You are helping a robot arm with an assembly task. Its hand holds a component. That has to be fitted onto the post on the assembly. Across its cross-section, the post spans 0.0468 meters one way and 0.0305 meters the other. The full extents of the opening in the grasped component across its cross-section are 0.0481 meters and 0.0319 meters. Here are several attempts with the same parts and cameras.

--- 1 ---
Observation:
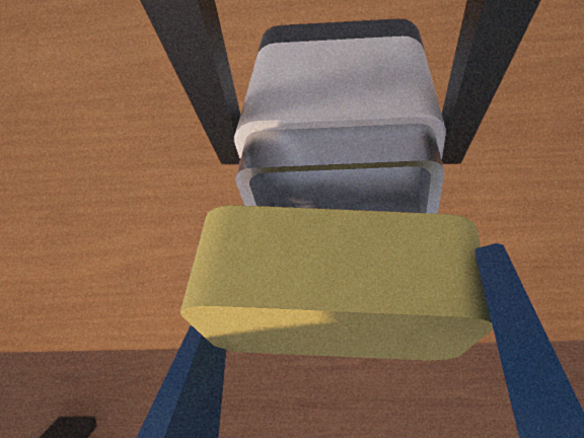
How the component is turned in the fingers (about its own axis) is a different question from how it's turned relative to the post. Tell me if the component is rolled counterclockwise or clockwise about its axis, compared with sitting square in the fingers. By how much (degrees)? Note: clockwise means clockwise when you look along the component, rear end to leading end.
29° clockwise

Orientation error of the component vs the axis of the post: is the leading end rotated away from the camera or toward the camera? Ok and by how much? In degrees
8° toward

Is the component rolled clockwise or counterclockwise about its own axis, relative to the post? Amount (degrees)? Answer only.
5° clockwise

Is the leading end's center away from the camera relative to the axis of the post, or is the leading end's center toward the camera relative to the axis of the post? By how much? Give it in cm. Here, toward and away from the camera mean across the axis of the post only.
0.43 cm toward

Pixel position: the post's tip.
[342, 207]

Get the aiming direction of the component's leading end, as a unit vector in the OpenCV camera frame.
[0.04, -0.79, 0.61]

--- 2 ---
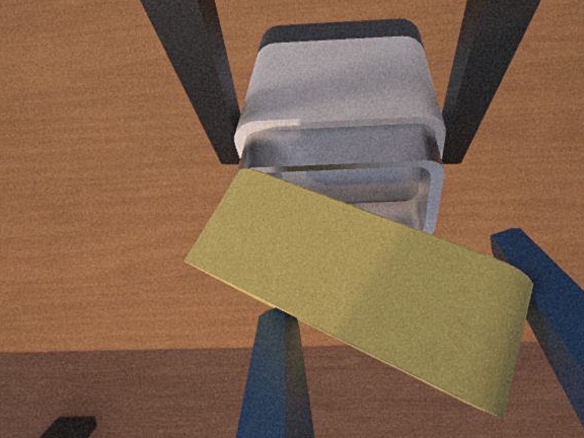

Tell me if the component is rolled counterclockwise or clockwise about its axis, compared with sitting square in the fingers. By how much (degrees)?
4° clockwise

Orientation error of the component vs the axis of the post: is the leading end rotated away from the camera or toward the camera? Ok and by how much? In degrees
18° toward

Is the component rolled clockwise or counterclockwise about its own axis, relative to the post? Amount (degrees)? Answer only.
2° counterclockwise

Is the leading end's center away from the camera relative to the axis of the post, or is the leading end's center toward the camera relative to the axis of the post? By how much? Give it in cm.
1.33 cm toward

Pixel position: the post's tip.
[342, 207]

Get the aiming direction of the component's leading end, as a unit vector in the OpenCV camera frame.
[0.41, -0.82, 0.41]

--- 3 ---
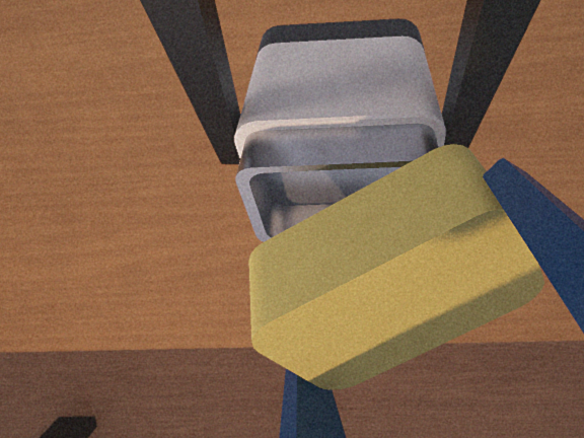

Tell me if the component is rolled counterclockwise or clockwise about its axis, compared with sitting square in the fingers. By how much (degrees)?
25° clockwise

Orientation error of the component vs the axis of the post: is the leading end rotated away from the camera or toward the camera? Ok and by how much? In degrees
7° away

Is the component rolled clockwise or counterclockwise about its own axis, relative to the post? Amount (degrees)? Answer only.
24° counterclockwise

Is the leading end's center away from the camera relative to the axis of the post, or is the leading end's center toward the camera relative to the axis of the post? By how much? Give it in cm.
0.21 cm toward

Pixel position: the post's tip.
[342, 207]

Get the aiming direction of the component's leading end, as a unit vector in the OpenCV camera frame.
[-0.21, -0.58, 0.78]

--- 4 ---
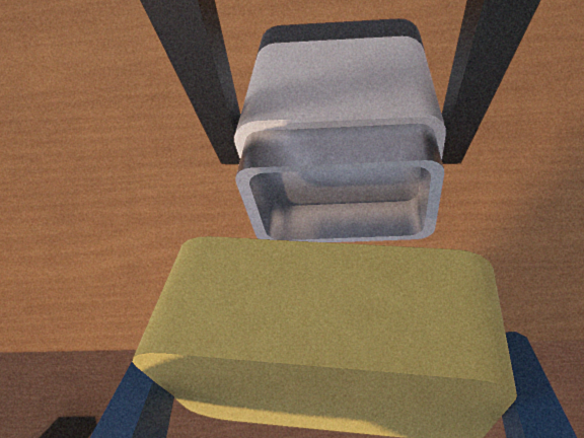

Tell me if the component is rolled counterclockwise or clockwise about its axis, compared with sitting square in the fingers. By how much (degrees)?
3° clockwise

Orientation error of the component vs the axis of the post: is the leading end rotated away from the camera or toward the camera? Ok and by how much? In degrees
0°

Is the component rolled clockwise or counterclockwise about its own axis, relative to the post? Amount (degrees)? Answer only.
0°

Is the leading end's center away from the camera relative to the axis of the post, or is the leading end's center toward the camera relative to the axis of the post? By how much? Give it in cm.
0.87 cm toward

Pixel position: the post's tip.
[342, 207]

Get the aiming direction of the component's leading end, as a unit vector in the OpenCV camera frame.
[0.09, -0.69, 0.71]

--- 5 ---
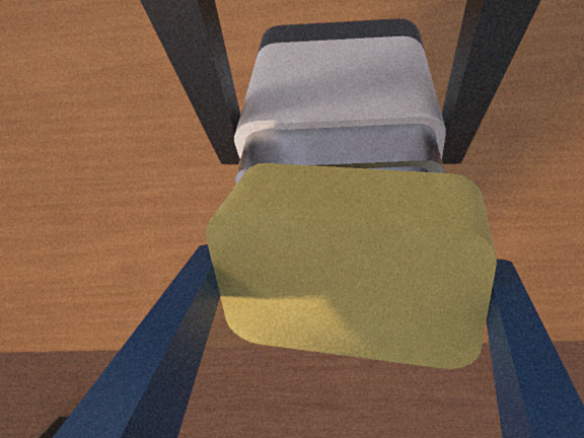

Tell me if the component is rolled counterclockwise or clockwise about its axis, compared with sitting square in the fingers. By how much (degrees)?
0°

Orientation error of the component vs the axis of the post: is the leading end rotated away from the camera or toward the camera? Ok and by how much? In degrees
16° away

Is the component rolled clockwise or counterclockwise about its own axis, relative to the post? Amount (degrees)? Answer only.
0°

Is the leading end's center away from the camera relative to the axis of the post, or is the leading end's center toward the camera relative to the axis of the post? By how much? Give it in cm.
0.22 cm toward

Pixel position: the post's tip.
[342, 207]

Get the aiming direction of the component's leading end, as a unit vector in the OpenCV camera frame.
[0.17, -0.46, 0.87]

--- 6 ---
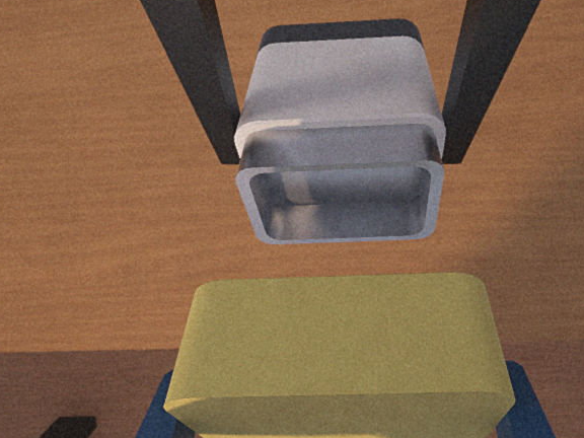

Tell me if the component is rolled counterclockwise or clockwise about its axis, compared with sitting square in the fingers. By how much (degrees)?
0°

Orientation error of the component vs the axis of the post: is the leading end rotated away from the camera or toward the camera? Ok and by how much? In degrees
0°

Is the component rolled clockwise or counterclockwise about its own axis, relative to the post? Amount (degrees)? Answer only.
0°

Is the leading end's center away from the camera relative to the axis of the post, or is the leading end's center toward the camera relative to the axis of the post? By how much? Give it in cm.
0.00 cm

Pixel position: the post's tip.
[342, 207]

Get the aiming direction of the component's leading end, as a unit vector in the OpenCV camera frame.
[0.00, -0.69, 0.72]

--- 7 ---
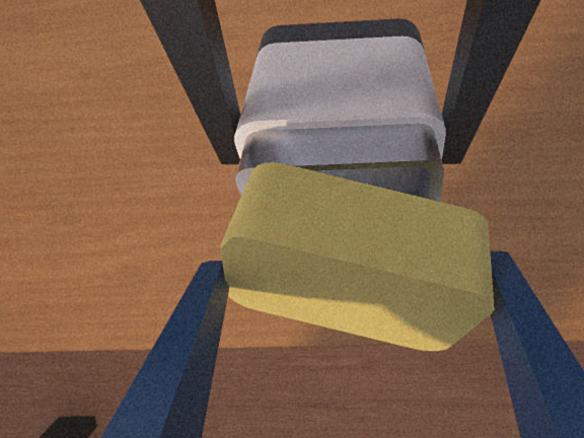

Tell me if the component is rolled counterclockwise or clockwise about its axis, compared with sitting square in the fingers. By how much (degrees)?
13° clockwise

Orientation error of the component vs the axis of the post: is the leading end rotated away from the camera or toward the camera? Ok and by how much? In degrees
3° toward

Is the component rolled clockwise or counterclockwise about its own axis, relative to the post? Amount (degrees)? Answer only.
13° clockwise

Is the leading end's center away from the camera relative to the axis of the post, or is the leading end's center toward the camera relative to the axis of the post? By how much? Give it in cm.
0.04 cm toward

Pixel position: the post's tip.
[342, 207]

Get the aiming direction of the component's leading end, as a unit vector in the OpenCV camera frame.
[0.18, -0.72, 0.67]

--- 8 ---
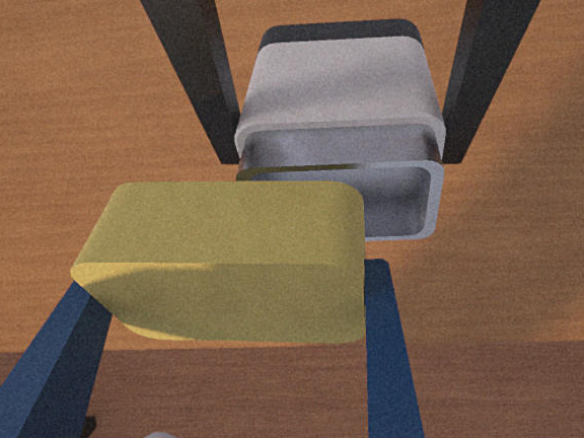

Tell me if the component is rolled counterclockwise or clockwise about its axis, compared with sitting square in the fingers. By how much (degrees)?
0°

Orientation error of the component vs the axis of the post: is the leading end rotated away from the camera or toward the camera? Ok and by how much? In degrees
1° toward

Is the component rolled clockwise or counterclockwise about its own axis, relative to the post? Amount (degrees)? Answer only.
0°

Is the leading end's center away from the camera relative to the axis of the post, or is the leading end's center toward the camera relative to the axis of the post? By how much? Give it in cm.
0.05 cm toward

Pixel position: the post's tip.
[342, 207]

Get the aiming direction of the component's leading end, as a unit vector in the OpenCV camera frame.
[0.04, -0.70, 0.71]
